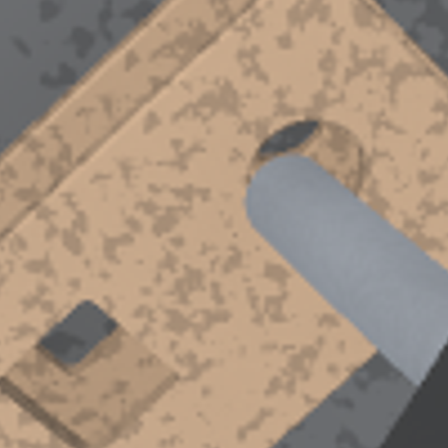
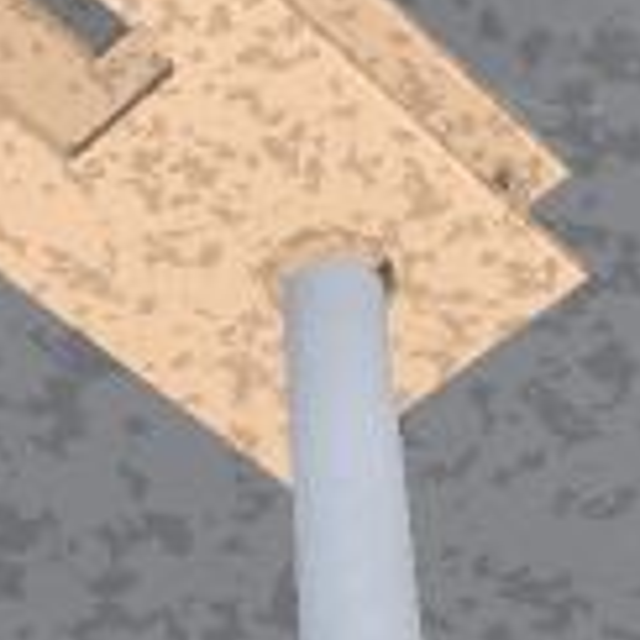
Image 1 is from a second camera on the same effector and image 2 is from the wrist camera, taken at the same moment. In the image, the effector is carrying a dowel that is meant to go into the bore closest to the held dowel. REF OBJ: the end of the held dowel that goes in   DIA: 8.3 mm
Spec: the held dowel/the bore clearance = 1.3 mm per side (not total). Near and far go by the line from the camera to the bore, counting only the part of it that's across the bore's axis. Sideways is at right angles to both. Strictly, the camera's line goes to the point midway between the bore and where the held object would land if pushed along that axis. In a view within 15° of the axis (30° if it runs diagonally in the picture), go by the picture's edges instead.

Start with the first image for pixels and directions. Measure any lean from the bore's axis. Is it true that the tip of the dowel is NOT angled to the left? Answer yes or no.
no

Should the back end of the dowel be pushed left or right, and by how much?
Left, 11°

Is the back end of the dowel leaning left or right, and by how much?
Right, 11°

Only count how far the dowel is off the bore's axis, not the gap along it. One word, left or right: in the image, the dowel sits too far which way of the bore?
left

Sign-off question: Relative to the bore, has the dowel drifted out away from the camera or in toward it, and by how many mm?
In toward the camera, 1.9 mm
